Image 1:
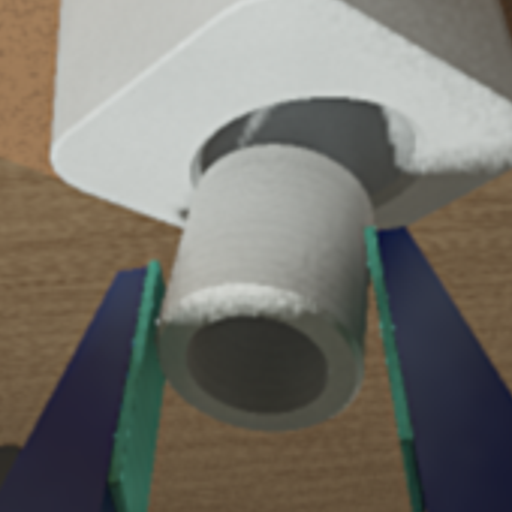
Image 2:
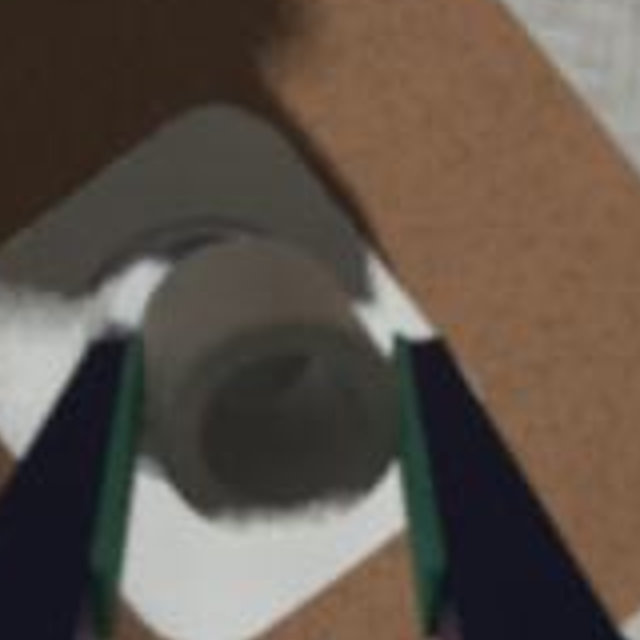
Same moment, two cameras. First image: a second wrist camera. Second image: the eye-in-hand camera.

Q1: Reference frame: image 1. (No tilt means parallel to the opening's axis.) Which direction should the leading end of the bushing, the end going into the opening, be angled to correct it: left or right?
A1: left
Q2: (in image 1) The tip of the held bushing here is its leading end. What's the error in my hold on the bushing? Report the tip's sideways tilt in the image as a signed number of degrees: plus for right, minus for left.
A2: 11°
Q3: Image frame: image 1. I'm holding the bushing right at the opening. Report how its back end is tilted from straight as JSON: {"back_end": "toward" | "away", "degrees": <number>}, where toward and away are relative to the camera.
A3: {"back_end": "toward", "degrees": 19}
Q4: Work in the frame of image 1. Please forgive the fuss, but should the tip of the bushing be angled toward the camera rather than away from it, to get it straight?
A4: Yes
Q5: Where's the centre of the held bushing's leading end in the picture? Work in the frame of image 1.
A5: [282, 216]
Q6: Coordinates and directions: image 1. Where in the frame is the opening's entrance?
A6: [309, 167]
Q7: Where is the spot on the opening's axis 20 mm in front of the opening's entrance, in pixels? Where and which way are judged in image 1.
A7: [328, 305]
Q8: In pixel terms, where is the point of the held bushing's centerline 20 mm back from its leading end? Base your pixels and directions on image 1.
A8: [262, 334]
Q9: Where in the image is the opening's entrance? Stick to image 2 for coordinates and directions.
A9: [206, 354]
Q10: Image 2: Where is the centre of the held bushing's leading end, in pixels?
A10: [244, 339]
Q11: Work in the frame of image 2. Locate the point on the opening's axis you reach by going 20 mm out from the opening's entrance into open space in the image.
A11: [198, 366]
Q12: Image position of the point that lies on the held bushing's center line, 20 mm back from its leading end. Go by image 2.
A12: [276, 413]
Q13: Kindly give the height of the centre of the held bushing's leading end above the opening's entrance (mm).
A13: 5.6 mm
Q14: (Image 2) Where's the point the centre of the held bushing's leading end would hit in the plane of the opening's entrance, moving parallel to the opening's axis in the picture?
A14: [245, 336]
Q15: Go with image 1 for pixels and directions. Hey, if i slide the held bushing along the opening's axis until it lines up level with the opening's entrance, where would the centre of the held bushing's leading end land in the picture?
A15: [278, 180]
